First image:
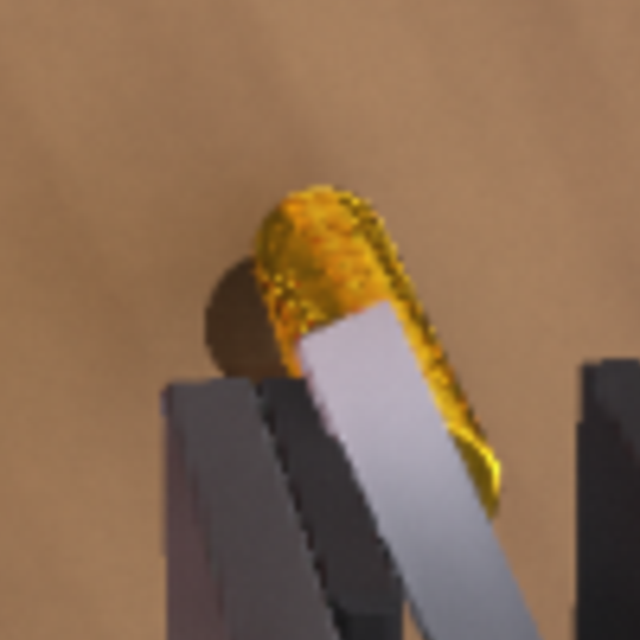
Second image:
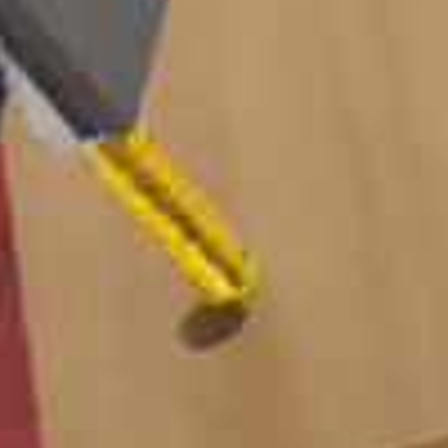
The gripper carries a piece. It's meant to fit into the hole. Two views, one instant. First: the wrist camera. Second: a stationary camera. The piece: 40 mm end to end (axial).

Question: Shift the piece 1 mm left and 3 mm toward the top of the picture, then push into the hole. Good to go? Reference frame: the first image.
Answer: Not yet. That move goes the wrong way. Tilt the piece's tail end 5.2° right and 9.8° toward the top of the picture, pivoting on its tip. Shift the piece 1 mm left and 3 mm toward the bottom of the picture. Then push it straight in.
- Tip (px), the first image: (318, 251)
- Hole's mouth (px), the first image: (278, 323)
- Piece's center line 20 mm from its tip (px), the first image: (389, 419)
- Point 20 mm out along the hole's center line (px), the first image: (391, 411)
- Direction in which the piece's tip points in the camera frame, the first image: [-0.13, -0.34, 0.93]
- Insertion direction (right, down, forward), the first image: [-0.23, -0.17, 0.96]
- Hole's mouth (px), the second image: (212, 322)
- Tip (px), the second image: (227, 278)
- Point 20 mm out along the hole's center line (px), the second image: (134, 165)
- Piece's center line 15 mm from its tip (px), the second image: (149, 183)
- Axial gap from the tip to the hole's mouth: 2 mm
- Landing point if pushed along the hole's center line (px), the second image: (236, 295)
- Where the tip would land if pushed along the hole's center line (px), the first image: (307, 243)
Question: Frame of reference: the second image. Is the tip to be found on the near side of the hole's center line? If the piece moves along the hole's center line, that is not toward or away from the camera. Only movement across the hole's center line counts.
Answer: No
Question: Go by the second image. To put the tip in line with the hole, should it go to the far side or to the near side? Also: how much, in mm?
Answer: 2 mm to the near side
